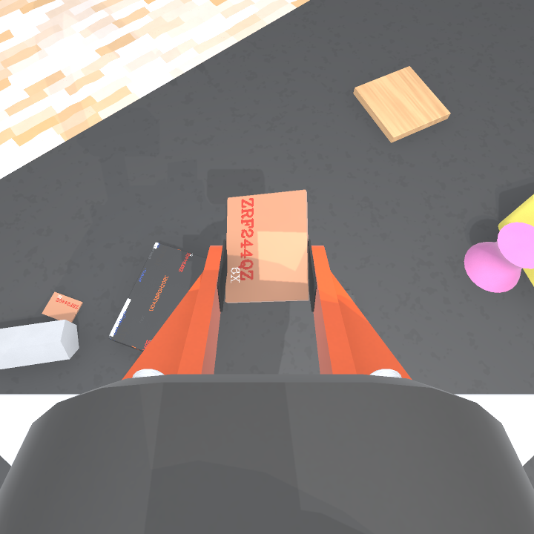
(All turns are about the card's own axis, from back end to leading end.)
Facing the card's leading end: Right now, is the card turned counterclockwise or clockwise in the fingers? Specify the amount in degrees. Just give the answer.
15° clockwise

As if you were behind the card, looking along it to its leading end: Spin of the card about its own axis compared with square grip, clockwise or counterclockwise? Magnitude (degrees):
15° counterclockwise

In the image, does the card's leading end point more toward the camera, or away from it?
away

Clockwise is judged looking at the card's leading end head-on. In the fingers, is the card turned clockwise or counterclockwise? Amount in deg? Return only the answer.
15° clockwise
